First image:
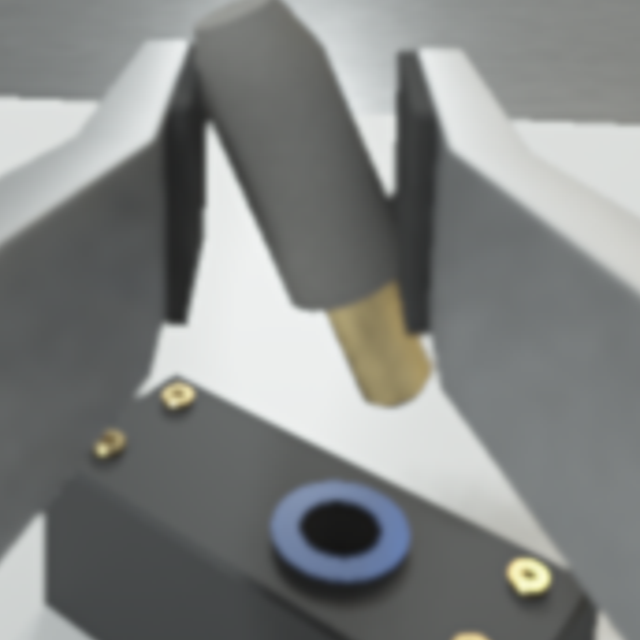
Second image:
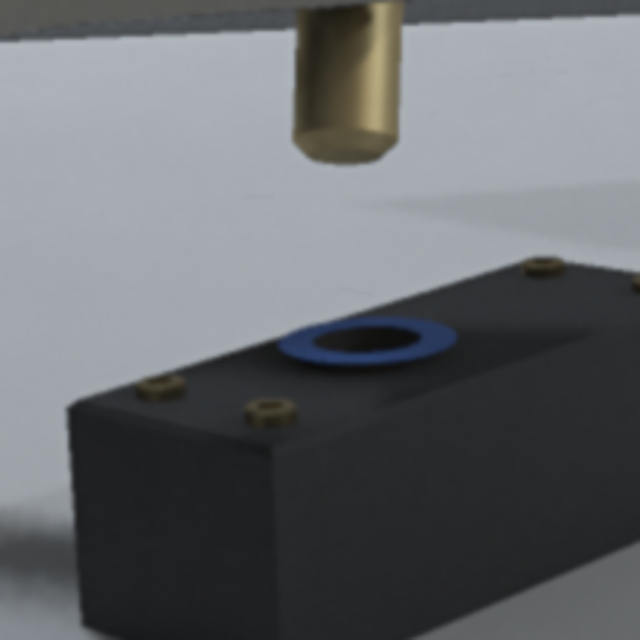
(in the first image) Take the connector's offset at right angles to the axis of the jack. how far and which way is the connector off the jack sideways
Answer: 6 mm right

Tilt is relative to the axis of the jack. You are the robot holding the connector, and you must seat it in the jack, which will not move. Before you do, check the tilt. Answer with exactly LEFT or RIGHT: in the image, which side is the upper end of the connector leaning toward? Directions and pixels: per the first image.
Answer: LEFT

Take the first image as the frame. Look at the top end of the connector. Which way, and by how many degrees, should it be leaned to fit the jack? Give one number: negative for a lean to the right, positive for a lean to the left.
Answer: -24°

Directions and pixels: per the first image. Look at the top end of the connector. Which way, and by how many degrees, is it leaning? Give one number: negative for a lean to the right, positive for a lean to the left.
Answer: +24°
